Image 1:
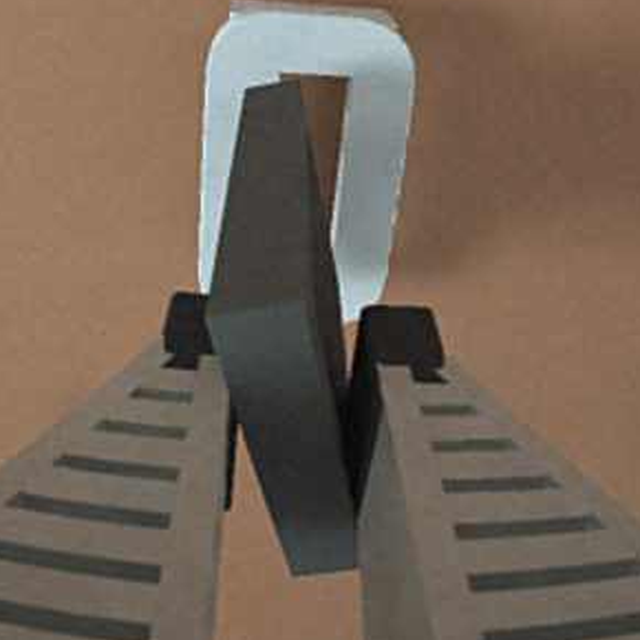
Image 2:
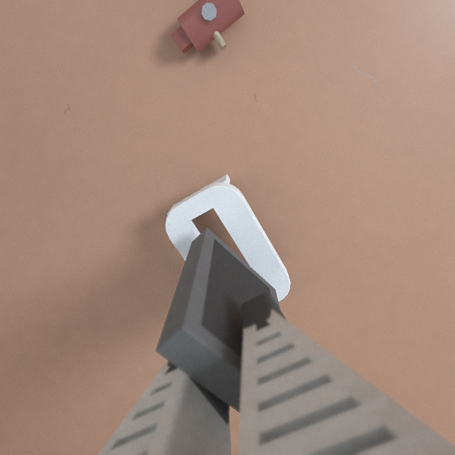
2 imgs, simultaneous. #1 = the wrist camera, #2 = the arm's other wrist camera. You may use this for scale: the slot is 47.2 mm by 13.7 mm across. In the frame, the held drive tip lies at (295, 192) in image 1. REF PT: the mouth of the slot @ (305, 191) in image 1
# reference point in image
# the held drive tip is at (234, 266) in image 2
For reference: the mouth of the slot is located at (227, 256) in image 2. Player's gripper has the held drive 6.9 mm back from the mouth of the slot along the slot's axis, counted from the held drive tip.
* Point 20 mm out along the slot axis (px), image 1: (312, 241)
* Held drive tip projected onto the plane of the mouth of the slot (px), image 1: (293, 176)
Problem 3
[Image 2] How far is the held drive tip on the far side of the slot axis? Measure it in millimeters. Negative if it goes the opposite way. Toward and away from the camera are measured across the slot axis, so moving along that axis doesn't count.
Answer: 1.0
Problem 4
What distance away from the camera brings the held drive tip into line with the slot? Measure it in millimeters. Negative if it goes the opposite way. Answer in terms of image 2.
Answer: -1.0
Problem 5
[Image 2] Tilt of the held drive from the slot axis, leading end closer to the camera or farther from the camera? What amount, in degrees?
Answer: Farther, 2°
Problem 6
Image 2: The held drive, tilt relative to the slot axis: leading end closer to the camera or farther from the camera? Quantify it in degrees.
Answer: Farther, 2°
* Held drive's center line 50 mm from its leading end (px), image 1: (297, 369)
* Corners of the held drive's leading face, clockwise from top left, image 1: (244, 87), (299, 77), (339, 284), (291, 292)
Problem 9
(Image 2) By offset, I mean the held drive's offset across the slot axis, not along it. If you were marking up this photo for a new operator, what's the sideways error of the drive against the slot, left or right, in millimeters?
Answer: Right, 3.8 mm
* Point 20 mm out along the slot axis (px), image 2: (225, 278)
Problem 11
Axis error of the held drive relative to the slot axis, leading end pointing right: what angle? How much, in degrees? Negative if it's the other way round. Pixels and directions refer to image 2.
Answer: -1
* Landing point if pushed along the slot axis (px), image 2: (235, 258)
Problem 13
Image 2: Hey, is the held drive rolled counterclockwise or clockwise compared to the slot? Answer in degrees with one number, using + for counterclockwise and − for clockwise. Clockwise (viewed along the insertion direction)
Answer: 15
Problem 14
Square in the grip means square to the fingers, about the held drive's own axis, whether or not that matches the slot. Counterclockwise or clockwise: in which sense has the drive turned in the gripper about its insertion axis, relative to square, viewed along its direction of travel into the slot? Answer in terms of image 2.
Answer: Counterclockwise
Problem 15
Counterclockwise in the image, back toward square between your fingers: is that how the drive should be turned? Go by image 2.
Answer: No
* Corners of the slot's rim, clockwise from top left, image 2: (187, 222), (213, 207), (263, 288), (239, 299)
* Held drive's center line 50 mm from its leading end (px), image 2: (236, 342)
